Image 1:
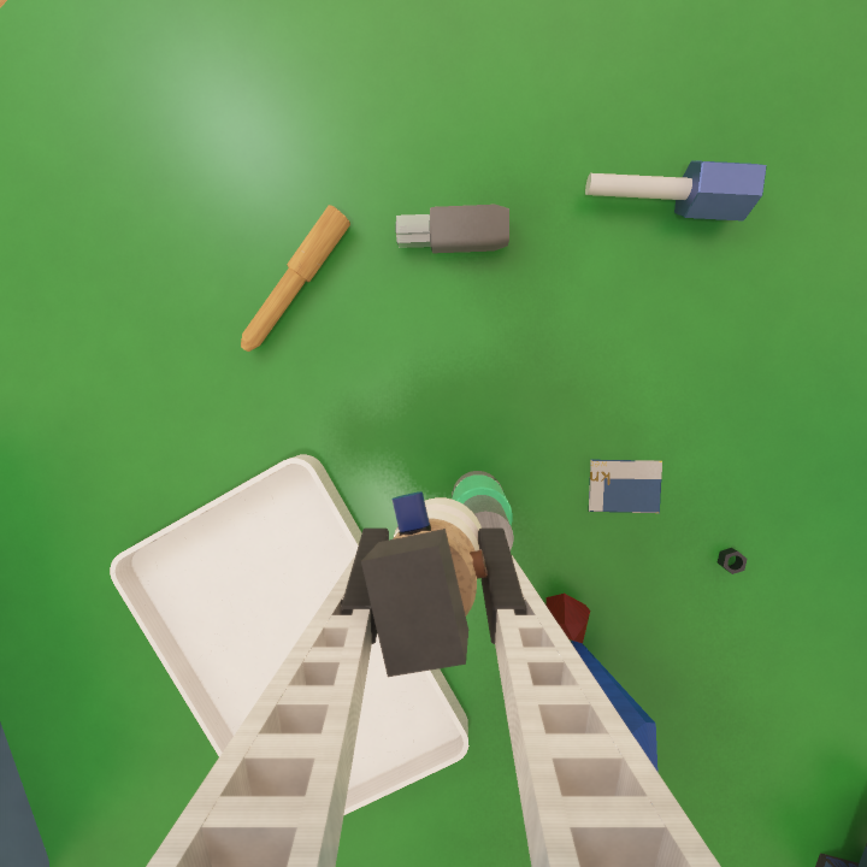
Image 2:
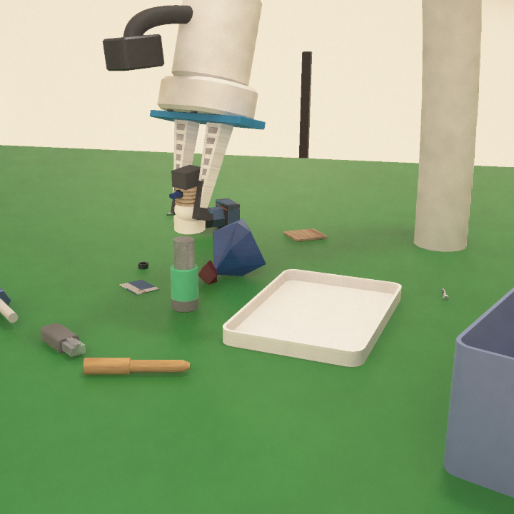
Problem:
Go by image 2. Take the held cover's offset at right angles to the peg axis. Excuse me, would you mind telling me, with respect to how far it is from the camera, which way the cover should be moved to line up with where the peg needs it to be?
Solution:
Farther from the camera
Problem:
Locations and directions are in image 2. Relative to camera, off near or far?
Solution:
Near
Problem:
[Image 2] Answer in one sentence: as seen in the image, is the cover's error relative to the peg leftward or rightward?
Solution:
Its error is rightward.
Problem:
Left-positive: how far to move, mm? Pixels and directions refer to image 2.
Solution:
5.3 mm
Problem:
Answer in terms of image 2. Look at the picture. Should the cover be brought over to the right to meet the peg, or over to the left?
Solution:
left
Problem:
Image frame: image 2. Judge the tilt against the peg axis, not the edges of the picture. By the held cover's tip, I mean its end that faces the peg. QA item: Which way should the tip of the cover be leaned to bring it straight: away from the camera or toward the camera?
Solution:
The tip should be leaned 5.2° toward the camera.
